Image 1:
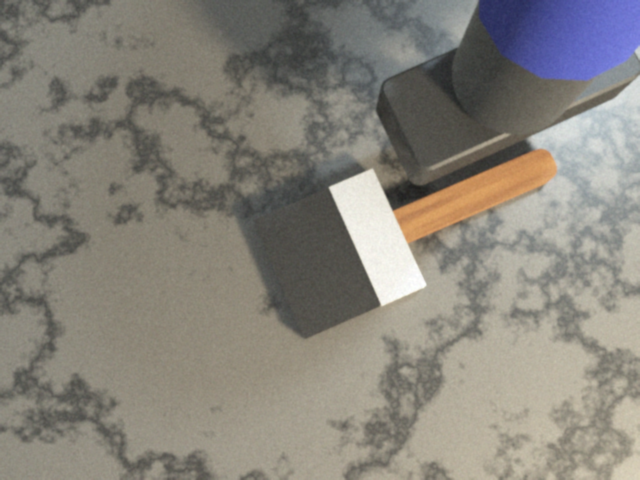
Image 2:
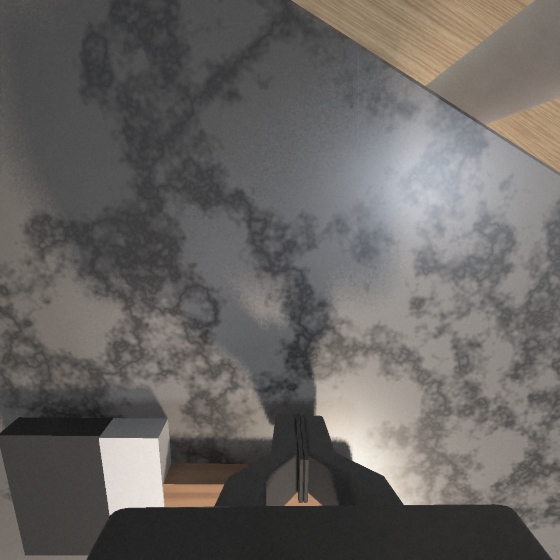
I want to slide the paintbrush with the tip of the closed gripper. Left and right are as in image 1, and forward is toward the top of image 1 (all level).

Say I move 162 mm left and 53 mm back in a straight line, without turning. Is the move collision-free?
No.
